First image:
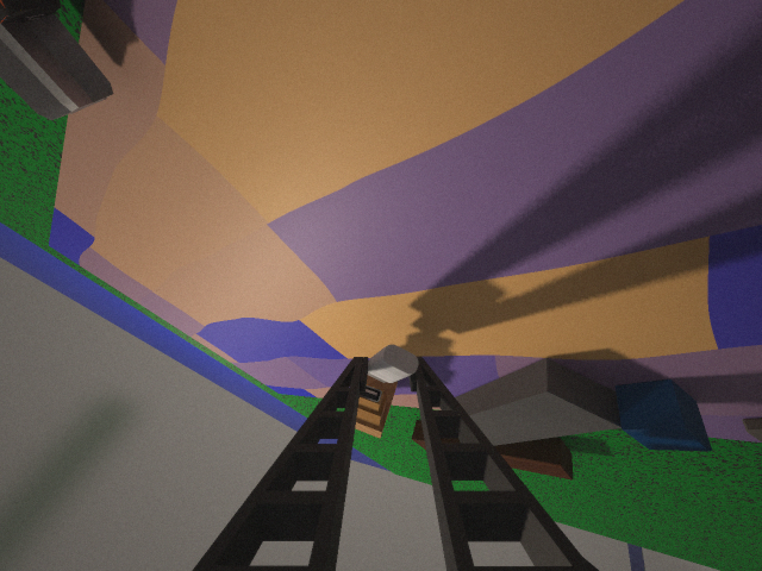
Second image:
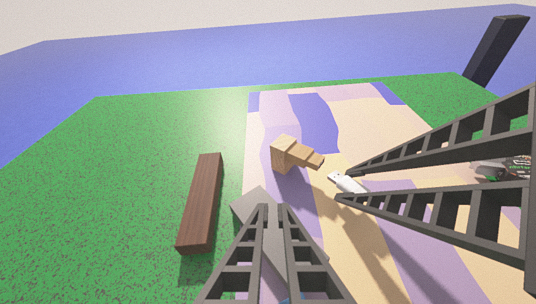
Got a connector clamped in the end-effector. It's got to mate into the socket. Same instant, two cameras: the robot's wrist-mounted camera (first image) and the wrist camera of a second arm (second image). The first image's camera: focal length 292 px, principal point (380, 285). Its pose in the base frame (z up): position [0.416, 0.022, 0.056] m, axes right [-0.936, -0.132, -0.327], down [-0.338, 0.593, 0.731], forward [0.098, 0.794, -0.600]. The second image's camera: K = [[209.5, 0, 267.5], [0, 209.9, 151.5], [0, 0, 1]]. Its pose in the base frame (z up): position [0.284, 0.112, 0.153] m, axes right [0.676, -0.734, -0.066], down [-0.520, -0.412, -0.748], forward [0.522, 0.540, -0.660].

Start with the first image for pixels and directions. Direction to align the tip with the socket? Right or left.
Left

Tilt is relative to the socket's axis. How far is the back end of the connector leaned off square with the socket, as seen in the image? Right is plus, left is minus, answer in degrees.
16°

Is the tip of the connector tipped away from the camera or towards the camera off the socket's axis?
Away

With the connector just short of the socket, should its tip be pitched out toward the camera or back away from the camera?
Out toward the camera

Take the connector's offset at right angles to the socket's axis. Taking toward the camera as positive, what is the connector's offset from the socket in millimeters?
-5 mm

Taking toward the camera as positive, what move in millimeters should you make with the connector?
5 mm

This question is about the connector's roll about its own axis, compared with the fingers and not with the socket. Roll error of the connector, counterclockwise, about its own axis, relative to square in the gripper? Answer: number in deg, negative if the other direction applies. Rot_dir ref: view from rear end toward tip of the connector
-23
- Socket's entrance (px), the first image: (368, 392)
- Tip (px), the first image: (375, 373)
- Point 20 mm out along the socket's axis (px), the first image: (368, 378)
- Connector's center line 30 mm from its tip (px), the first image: (395, 362)
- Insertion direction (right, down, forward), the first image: [-0.04, 0.62, 0.78]
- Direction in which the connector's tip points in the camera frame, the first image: [-0.30, 0.42, 0.85]
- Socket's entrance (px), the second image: (321, 163)
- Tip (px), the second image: (331, 174)
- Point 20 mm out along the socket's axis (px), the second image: (341, 172)
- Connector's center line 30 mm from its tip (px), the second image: (358, 192)
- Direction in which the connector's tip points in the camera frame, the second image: [-0.55, -0.44, 0.71]
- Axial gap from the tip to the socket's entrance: 12 mm
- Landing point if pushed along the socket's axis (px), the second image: (319, 169)
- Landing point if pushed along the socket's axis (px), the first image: (374, 382)
